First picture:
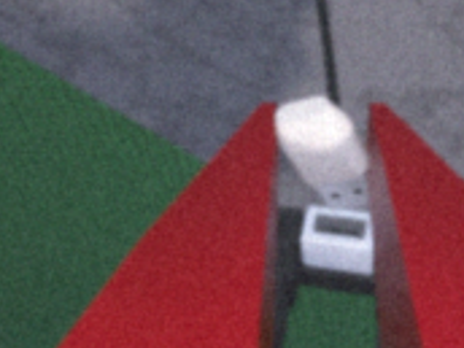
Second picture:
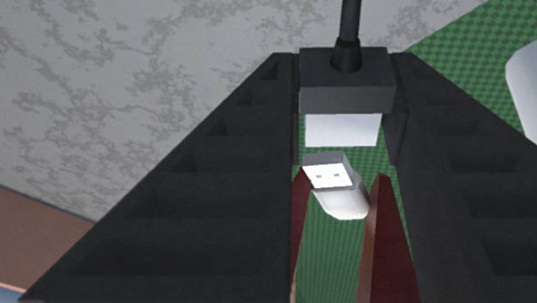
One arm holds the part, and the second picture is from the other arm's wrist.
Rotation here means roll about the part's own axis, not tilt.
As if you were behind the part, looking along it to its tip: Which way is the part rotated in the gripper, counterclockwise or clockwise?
Clockwise
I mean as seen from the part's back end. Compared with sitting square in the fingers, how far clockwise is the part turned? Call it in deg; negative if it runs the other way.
4
